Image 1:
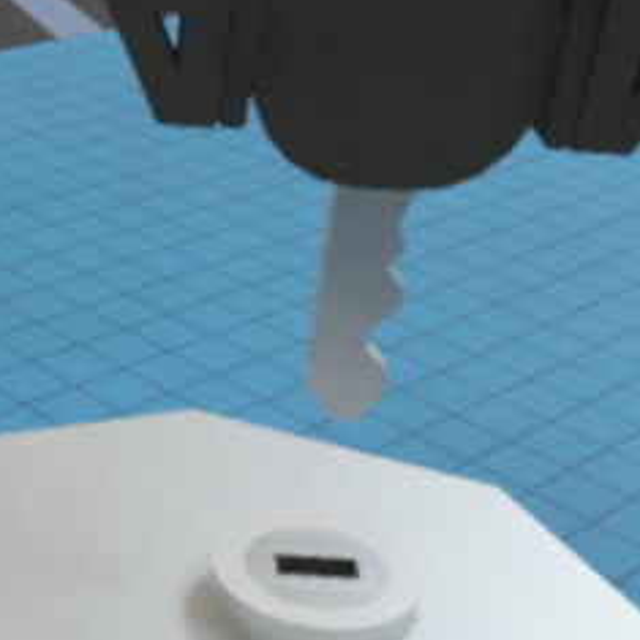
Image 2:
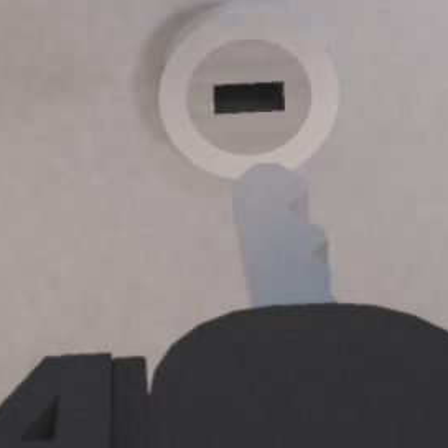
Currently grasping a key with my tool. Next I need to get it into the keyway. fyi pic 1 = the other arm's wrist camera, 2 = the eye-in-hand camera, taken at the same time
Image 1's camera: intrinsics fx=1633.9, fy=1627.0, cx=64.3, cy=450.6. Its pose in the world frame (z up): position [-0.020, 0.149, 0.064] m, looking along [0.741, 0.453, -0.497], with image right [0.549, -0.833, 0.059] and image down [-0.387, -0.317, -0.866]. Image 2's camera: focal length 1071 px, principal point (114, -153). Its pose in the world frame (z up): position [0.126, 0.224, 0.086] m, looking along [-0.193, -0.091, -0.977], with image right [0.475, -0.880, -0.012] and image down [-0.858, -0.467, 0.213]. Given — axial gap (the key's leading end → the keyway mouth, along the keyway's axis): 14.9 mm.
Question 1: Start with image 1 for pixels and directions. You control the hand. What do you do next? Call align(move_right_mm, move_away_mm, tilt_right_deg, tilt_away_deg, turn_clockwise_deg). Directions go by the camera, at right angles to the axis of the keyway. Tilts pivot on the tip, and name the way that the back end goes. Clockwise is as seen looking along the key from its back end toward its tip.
align(0.1, 0.1, 0, 0, 0)
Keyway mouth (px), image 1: (316, 567)
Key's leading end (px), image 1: (340, 412)
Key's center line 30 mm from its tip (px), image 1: (400, 42)
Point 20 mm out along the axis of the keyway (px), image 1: (351, 355)
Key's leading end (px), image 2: (266, 176)
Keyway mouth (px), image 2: (248, 97)
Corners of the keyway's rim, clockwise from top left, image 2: (212, 84), (284, 81), (284, 110), (214, 114)
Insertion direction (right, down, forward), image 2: [0.01, -0.21, 0.98]
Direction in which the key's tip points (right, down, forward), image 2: [0.01, -0.21, 0.98]
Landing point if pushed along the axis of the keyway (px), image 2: (247, 98)
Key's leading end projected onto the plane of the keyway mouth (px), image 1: (315, 567)
